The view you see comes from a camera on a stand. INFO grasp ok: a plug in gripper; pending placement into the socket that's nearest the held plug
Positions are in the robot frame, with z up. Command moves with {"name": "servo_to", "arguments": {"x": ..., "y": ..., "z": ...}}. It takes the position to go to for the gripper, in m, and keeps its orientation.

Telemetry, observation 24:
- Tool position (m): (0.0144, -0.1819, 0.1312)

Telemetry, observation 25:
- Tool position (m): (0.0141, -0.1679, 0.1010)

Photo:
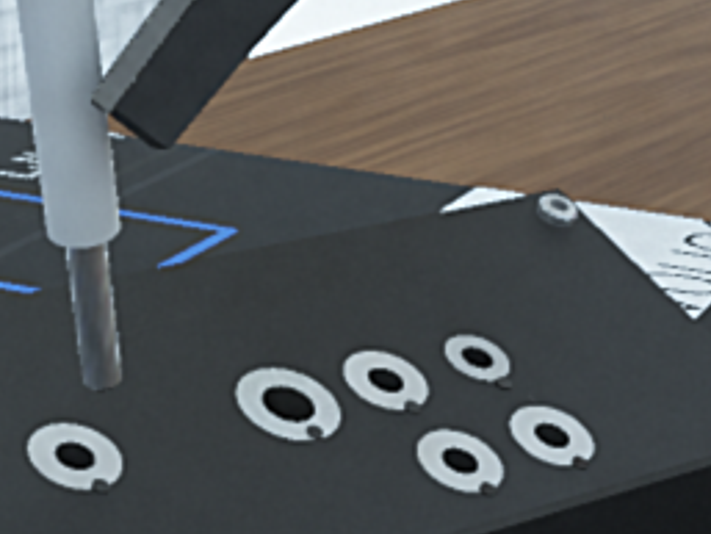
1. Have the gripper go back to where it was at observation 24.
{"name": "servo_to", "arguments": {"x": 0.0144, "y": -0.1819, "z": 0.1312}}
